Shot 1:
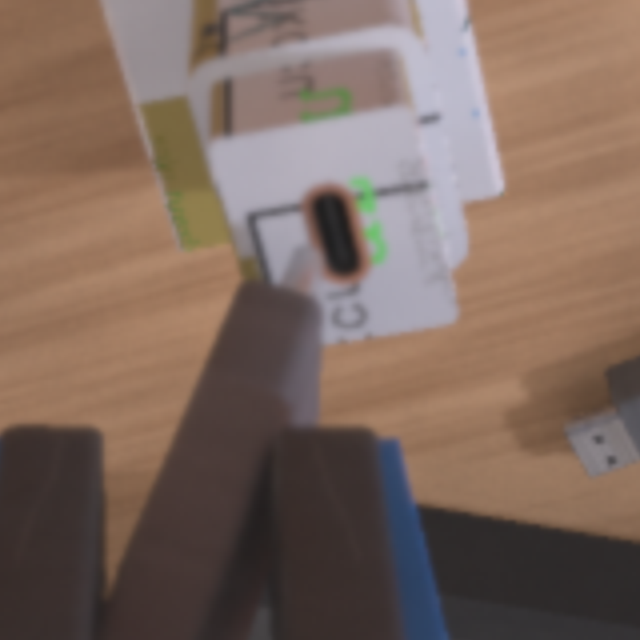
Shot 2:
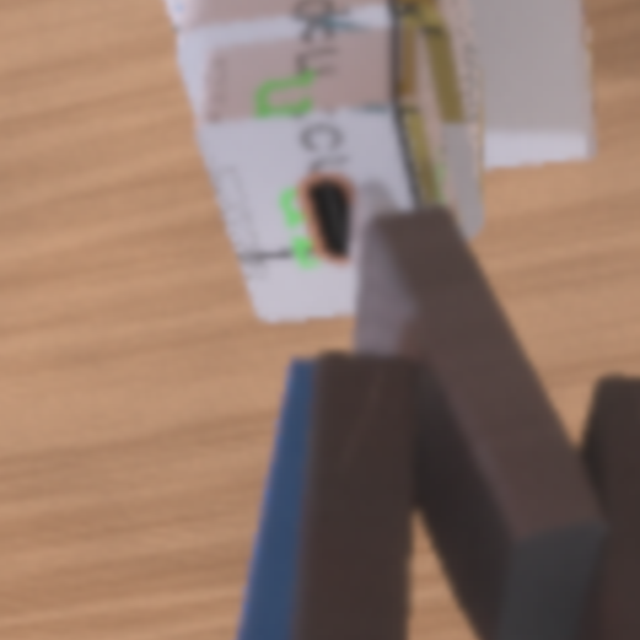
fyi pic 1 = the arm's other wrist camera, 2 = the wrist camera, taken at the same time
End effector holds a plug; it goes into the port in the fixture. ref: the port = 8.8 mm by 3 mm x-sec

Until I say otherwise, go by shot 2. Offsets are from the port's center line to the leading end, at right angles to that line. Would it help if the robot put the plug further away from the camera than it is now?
Yes

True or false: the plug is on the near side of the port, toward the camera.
True

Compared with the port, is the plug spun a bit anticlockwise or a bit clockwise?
clockwise

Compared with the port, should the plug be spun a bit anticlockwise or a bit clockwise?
anticlockwise

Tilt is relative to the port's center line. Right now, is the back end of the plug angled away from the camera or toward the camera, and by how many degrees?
Toward the camera, 6 degrees

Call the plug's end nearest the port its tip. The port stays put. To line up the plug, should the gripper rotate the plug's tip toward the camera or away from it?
Rotate the tip 6° toward the camera.

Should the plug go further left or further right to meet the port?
left

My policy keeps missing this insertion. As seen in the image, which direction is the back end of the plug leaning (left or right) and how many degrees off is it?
Right, 19 degrees
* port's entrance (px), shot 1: (336, 234)
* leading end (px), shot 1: (307, 281)
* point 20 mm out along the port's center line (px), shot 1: (354, 439)
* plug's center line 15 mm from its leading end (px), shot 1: (247, 442)
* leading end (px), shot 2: (367, 221)
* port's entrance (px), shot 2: (334, 219)
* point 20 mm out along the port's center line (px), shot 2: (324, 435)
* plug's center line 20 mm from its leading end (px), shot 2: (459, 414)
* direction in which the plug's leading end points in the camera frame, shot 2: [-0.31, -0.70, 0.64]
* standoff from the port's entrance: 2.4 mm
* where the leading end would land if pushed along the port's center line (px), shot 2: (368, 197)
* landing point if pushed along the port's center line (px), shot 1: (306, 259)
